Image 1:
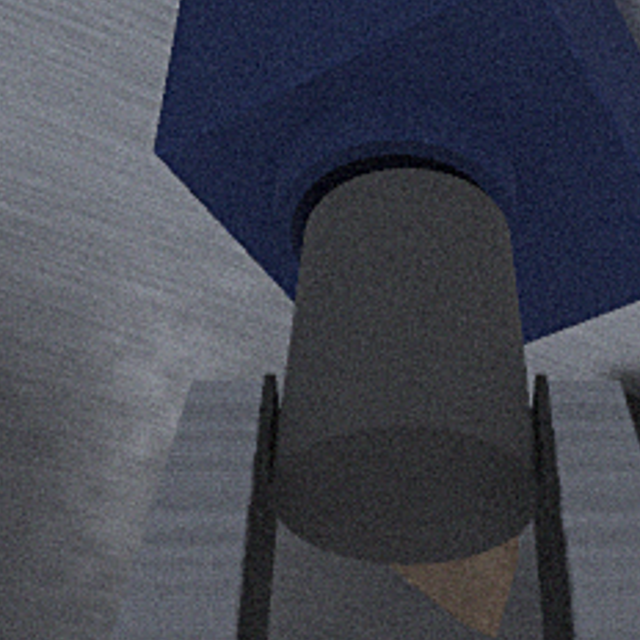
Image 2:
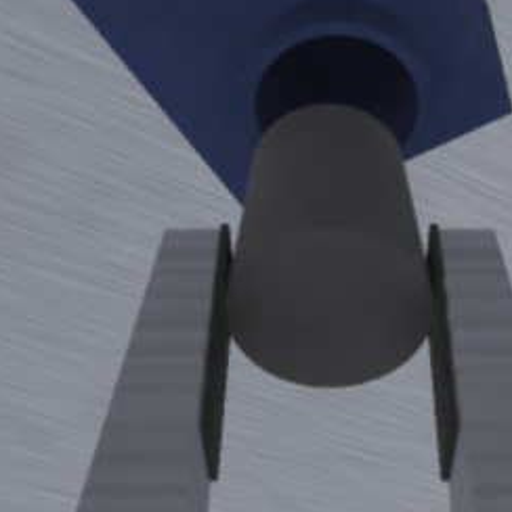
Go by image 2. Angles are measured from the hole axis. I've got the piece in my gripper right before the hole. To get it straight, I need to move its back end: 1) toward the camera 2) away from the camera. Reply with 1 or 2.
2
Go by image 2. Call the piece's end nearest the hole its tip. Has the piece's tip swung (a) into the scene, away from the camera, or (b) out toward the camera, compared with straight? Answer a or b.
a
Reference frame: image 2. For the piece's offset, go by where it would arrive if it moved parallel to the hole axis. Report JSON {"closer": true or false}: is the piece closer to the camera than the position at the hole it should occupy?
{"closer": false}
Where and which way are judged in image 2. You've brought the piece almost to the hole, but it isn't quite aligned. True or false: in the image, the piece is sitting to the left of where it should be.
True
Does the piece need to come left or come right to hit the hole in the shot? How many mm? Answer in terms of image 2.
Right, 1.3 mm
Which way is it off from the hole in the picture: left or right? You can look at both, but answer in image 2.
Left
